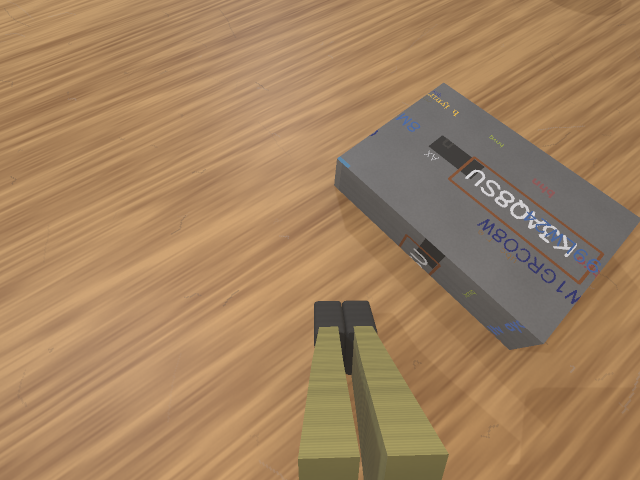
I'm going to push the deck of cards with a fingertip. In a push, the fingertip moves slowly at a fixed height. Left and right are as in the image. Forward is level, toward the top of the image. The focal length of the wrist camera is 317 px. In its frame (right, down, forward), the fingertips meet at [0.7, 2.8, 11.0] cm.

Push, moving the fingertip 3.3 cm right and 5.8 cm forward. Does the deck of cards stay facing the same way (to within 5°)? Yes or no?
No

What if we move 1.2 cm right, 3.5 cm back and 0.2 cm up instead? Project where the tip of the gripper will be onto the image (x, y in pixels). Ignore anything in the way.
[385, 440]

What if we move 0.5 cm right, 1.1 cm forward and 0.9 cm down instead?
[350, 295]

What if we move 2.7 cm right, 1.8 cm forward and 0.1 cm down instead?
[412, 272]

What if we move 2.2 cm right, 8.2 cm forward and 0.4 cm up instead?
[385, 131]

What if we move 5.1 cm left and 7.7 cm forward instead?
[220, 144]

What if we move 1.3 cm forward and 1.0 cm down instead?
[338, 293]
